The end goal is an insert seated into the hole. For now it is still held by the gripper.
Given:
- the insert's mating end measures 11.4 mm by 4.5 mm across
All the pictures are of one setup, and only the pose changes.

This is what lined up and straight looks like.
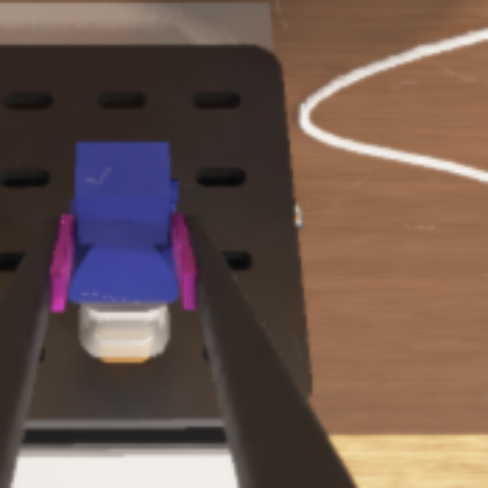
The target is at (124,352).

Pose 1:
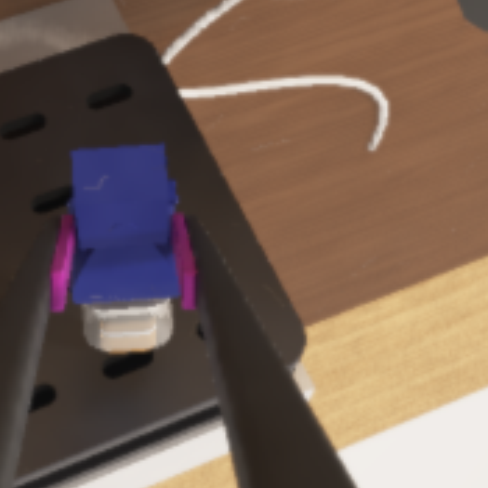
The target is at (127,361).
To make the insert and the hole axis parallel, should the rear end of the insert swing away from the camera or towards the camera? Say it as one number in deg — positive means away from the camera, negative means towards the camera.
+1
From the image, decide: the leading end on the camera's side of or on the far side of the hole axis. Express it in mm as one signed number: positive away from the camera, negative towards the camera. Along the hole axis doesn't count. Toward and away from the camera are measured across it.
+2.0
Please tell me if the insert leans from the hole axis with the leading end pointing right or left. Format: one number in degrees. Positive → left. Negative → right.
-2
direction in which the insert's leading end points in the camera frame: [0.01, 0.44, 0.90]

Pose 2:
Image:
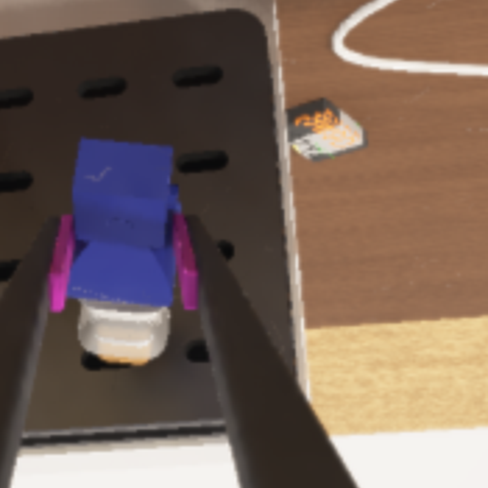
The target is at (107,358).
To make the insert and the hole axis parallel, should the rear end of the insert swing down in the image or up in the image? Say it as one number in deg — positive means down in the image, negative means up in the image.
+8
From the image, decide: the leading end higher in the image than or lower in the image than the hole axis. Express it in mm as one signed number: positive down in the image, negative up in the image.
-0.4
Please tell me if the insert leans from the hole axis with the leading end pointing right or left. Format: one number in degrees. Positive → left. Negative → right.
+11
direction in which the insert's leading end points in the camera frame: [-0.01, 0.48, 0.88]

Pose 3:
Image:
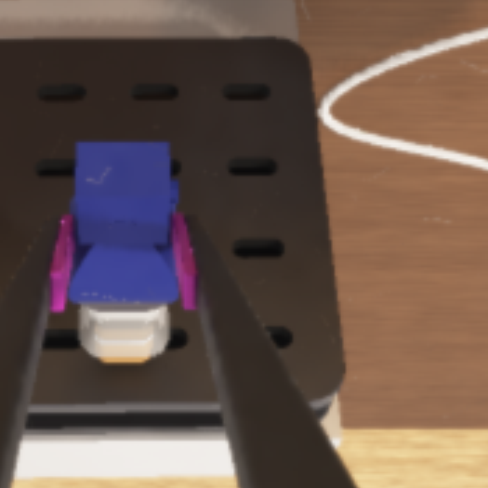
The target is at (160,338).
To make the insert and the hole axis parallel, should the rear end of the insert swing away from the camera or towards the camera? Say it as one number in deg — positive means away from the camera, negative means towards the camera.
0
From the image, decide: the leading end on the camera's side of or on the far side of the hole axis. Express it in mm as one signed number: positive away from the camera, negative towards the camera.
-4.8
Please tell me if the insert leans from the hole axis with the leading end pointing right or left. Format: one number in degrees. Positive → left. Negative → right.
0
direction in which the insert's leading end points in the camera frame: [-0.01, 0.48, 0.88]

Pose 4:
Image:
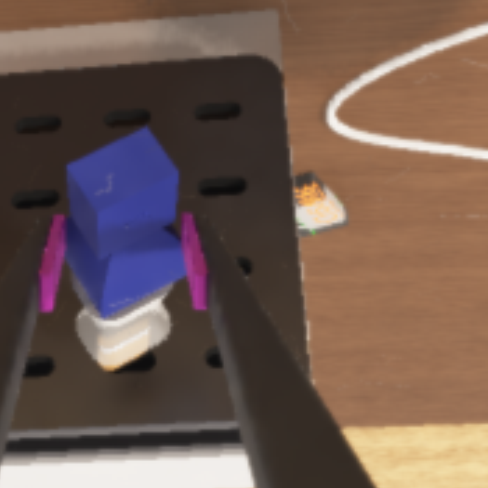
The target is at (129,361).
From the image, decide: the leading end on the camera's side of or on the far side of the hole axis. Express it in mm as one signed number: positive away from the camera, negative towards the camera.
-2.3
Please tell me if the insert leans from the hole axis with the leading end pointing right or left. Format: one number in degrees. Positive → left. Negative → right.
+7
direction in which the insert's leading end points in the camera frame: [-0.01, 0.48, 0.88]

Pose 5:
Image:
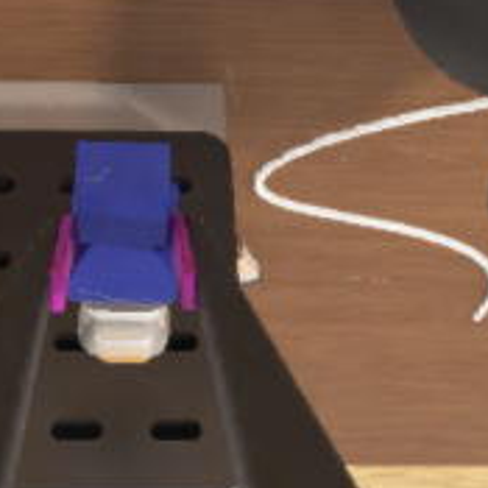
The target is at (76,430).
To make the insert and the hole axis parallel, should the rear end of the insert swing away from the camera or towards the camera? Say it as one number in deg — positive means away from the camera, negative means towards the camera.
0
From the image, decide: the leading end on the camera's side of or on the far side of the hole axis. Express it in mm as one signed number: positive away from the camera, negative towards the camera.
+8.7
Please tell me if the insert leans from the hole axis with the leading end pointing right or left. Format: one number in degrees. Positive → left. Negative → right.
-1
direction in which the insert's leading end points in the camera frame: [-0.01, 0.48, 0.88]

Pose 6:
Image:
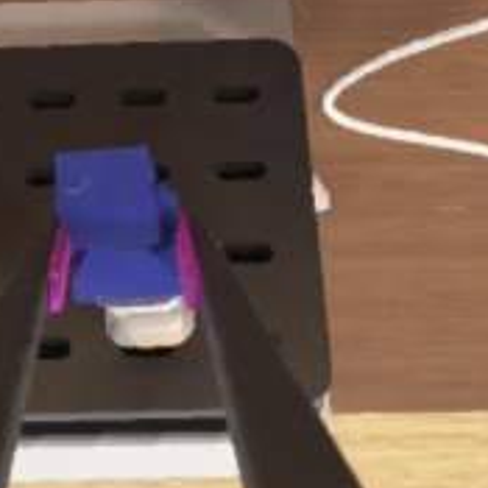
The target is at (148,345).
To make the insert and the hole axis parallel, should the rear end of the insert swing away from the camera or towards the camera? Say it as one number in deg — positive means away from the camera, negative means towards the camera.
+2
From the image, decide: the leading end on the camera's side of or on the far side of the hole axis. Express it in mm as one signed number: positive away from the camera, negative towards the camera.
-0.5
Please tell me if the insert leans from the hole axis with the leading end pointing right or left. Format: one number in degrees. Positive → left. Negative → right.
-6
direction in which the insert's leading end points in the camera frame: [0.13, 0.42, 0.90]

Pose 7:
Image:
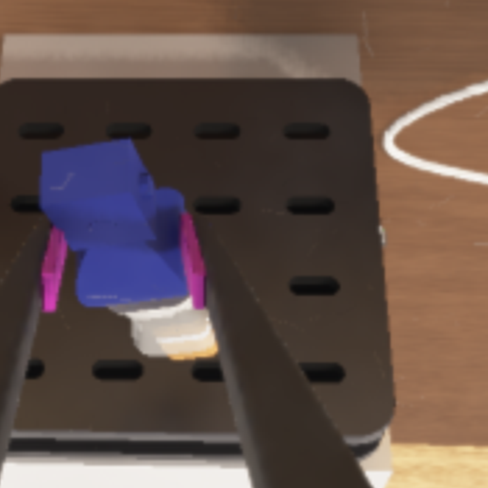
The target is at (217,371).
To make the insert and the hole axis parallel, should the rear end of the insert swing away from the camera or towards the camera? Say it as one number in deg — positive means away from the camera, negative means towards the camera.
+1
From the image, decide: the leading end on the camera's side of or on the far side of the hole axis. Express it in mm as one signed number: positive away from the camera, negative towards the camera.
-2.5
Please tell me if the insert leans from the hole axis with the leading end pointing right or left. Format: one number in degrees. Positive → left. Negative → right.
-13
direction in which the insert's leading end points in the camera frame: [0.27, 0.46, 0.85]
